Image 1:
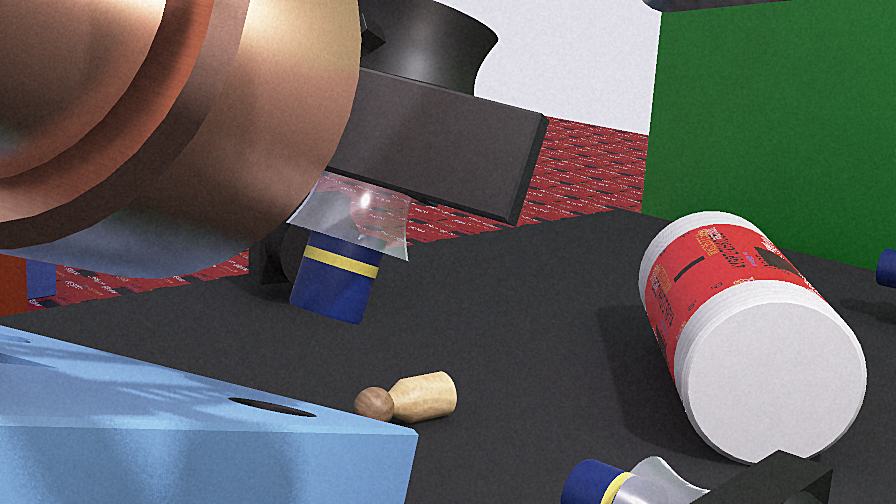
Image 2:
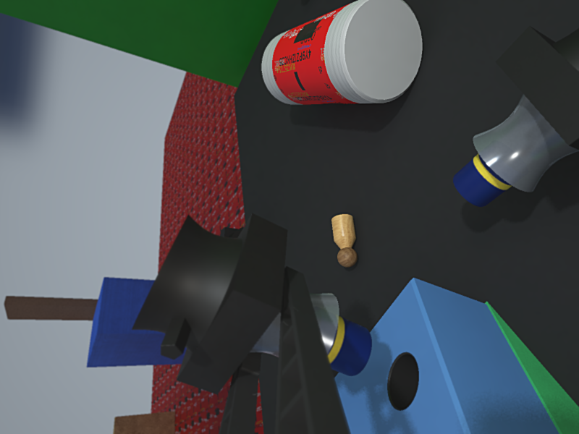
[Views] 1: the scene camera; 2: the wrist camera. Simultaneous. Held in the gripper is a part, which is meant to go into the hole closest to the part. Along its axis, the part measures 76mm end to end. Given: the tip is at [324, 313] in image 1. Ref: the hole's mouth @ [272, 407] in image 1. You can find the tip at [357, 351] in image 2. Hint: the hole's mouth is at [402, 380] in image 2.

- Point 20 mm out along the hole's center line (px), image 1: [290, 327]
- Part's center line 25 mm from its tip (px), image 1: [356, 215]
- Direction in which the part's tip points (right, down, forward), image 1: [-0.30, 0.95, -0.03]
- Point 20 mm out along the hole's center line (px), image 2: [357, 366]
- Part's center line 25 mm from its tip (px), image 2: [299, 327]
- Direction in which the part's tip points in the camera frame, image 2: [0.88, 0.43, 0.22]
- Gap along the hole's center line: 25 mm
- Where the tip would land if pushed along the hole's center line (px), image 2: [416, 370]
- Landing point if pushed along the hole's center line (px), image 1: [301, 415]

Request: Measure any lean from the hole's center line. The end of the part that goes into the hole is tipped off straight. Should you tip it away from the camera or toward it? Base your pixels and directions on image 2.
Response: toward

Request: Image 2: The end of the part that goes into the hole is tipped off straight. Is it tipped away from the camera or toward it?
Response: away

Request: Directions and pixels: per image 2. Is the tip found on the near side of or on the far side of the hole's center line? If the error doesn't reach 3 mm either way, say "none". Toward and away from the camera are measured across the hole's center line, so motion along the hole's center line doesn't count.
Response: Near side

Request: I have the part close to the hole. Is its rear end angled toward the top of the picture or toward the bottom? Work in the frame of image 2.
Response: Top

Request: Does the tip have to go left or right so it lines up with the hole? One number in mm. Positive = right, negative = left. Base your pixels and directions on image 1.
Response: -7

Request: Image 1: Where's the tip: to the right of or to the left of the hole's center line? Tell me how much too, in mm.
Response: 7 mm right
